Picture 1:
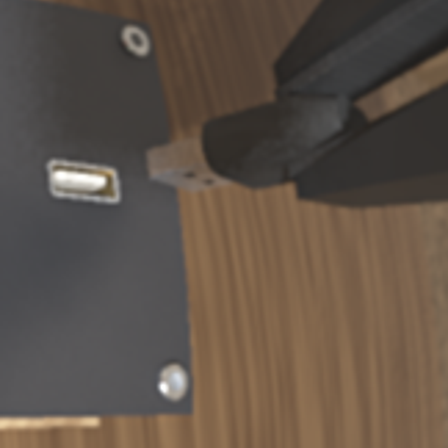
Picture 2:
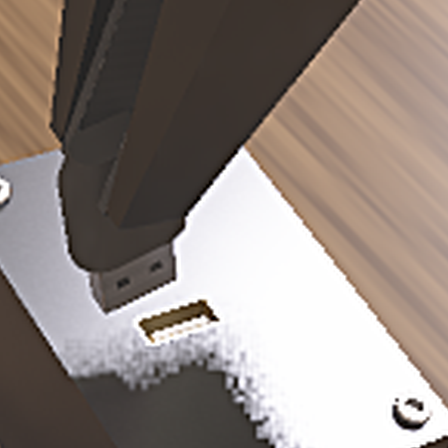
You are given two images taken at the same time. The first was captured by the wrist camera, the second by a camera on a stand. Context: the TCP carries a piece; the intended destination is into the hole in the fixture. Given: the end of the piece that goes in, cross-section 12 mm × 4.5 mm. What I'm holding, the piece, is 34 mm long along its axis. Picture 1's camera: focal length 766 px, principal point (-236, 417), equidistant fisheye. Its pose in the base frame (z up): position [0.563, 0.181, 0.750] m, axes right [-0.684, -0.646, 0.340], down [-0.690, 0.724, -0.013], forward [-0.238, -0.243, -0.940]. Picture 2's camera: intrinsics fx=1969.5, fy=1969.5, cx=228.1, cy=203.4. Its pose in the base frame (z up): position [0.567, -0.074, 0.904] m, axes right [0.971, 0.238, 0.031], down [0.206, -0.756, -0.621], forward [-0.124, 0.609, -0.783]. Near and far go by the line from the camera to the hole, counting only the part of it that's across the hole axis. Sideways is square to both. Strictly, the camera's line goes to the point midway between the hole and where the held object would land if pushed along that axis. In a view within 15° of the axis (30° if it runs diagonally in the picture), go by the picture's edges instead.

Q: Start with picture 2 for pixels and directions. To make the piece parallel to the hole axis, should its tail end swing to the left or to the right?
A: right
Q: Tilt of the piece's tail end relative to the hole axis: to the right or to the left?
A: left
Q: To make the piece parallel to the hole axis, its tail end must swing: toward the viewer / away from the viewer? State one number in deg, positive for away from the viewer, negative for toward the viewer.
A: 8
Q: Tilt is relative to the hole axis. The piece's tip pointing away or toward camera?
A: away
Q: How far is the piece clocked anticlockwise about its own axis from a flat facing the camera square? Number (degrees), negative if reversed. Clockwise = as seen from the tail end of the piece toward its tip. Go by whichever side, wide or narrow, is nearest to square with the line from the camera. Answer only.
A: 23
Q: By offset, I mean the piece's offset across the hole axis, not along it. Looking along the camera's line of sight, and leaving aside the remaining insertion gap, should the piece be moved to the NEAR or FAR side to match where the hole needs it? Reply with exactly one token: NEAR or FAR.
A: FAR
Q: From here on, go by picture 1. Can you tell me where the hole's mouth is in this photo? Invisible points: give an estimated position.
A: (84, 181)
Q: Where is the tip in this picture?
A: (169, 171)
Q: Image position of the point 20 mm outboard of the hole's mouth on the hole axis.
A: (154, 143)
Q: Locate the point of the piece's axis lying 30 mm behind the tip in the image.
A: (334, 131)
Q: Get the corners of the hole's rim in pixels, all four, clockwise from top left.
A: (51, 163), (113, 171), (116, 199), (54, 192)
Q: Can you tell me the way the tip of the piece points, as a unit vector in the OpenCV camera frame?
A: [-0.39, -0.02, 0.92]
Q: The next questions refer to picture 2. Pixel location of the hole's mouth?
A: (178, 320)
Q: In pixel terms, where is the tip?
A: (134, 287)
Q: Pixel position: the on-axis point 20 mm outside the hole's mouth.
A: (203, 230)
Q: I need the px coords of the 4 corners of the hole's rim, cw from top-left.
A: (135, 320), (204, 298), (220, 320), (151, 344)
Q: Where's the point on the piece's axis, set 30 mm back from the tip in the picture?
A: (117, 154)
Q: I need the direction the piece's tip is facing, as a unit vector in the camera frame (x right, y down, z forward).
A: [0.04, 0.62, 0.78]
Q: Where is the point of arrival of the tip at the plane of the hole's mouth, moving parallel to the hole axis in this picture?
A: (122, 336)
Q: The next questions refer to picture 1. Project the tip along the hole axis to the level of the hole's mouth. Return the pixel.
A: (131, 190)
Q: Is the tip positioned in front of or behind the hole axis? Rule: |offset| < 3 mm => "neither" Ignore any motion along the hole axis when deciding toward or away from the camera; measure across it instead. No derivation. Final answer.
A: behind
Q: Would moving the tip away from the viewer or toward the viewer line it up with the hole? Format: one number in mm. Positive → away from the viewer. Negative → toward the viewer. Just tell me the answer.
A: -8.3
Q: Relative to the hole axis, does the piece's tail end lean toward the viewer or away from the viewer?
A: away
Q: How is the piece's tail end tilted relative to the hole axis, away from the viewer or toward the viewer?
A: away
